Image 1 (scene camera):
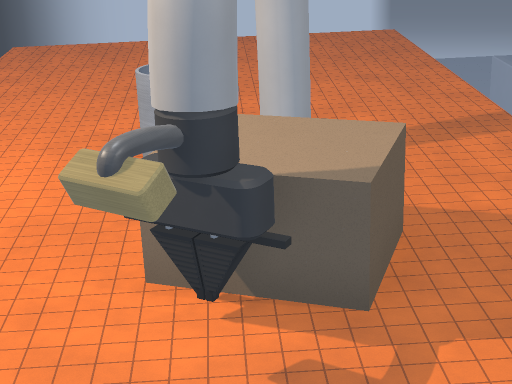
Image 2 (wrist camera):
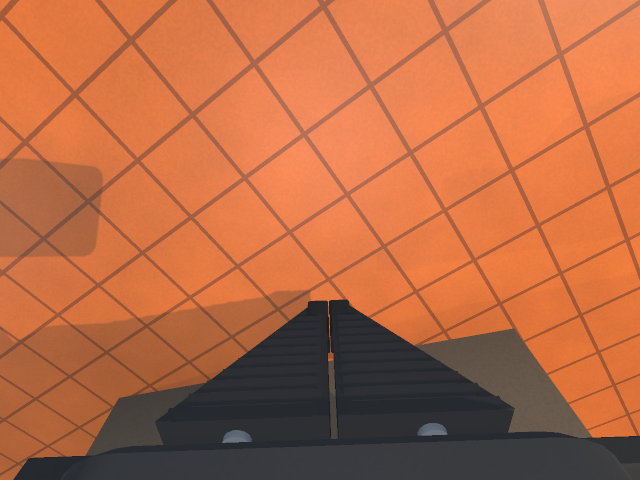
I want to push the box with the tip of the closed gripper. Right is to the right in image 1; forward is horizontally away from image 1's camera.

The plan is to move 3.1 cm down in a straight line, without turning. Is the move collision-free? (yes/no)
no
